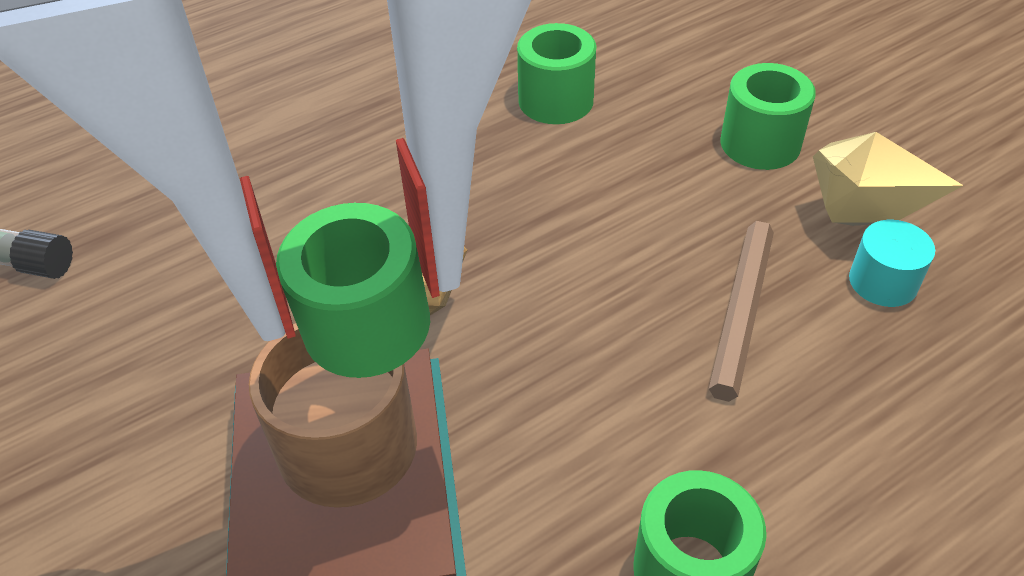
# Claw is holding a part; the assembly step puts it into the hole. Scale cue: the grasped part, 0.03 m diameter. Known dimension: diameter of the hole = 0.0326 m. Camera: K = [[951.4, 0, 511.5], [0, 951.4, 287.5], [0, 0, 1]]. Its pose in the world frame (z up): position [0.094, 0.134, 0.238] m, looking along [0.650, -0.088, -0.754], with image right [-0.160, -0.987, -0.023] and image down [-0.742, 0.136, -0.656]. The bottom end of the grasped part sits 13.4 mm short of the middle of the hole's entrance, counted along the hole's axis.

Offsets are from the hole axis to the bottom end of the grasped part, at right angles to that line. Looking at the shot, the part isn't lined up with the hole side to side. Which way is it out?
Right
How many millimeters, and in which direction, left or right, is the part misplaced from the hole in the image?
12 mm, right
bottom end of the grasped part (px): (366, 323)
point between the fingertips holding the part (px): (356, 291)
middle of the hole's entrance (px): (326, 372)
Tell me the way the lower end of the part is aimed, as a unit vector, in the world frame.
[0.05, -0.04, -1.00]
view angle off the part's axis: 38°
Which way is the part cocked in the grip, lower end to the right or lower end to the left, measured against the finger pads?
right
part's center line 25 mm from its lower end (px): (346, 255)
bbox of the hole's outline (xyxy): [259, 320, 393, 429]
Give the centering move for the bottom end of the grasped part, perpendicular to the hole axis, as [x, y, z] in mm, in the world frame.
[-2.4, 11.7, 0.0]
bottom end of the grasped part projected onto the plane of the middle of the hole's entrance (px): (374, 357)
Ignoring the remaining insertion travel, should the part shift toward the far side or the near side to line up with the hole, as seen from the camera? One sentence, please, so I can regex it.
It should shift toward the near side.
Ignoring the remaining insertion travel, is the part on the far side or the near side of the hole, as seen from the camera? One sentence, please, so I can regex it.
It is on the far side.
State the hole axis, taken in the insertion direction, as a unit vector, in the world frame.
[0.00, 0.00, -1.00]
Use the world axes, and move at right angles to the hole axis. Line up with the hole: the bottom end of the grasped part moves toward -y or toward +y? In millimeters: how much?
+y, 12 mm
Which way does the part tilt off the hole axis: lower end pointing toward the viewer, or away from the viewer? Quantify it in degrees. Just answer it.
away, 2°
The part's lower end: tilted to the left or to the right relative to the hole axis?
right
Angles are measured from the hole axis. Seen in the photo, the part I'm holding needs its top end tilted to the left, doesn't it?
No
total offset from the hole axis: 12 mm
